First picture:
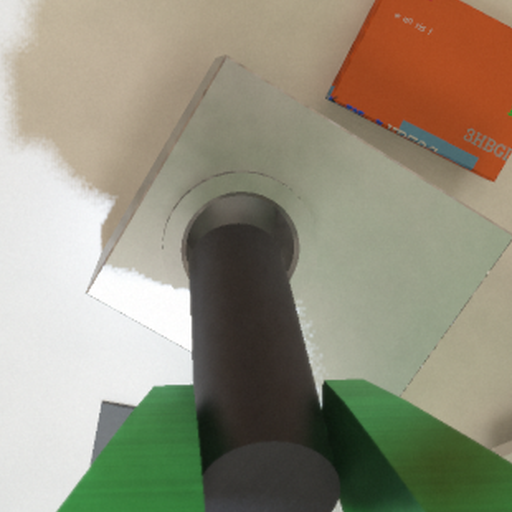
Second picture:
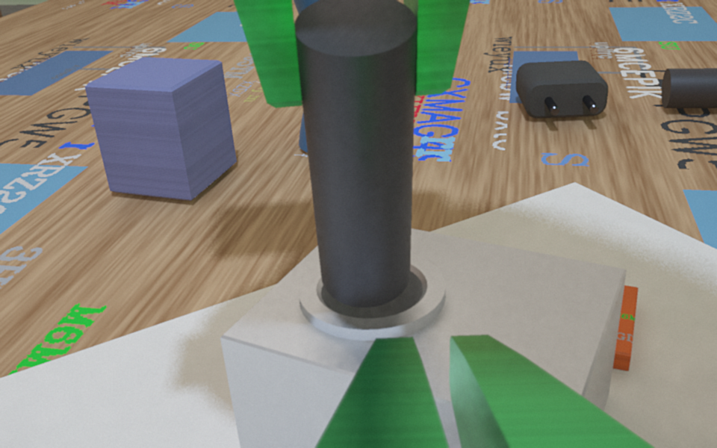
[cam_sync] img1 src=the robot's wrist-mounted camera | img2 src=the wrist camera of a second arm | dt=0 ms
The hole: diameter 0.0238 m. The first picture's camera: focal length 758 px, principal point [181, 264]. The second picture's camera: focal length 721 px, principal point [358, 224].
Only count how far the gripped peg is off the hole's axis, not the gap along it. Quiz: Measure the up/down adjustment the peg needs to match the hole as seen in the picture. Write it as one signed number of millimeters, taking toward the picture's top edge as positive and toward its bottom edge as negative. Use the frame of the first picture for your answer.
+2.1 mm
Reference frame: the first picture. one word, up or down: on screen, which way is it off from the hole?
down
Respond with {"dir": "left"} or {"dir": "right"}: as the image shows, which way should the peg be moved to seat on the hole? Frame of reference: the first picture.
{"dir": "right"}
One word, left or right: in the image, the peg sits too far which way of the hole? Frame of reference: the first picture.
left
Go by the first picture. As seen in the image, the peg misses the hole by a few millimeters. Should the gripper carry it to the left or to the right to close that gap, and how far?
To the right, 1.3 mm
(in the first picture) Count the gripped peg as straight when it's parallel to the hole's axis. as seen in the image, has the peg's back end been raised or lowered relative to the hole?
it's been lowered.
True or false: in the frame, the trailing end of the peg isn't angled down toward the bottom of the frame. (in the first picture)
False
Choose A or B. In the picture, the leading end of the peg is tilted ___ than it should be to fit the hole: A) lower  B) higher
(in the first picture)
B
